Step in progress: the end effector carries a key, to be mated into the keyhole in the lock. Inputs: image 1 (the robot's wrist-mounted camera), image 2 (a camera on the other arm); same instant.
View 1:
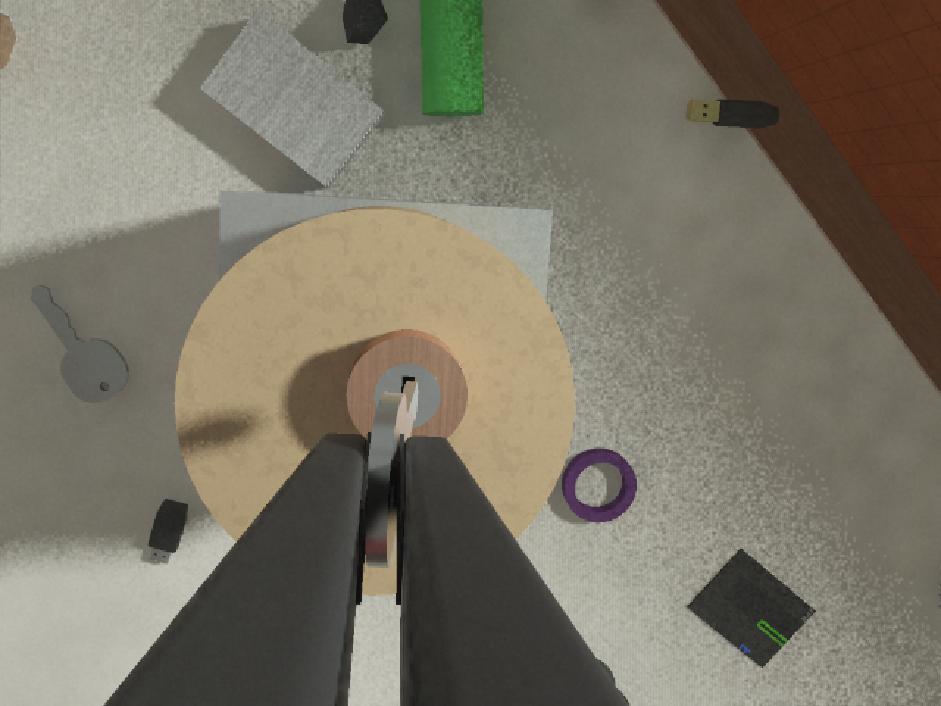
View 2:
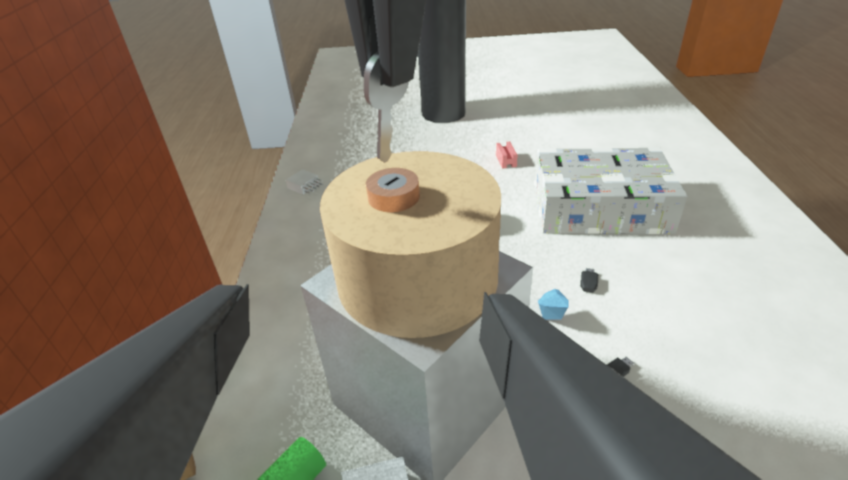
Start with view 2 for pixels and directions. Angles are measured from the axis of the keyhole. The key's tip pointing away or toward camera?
away
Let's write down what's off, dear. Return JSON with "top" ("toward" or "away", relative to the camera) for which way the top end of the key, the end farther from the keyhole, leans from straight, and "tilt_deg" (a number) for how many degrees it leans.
{"top": "toward", "tilt_deg": 1.8}
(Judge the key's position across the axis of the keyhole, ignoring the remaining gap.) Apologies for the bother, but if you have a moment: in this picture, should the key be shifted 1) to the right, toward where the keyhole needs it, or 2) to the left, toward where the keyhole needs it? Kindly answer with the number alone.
1
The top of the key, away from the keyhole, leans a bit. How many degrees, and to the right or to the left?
7.5° to the right
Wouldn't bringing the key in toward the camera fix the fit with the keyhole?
No
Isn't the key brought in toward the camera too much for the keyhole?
Yes
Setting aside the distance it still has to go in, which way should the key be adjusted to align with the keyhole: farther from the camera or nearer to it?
Farther
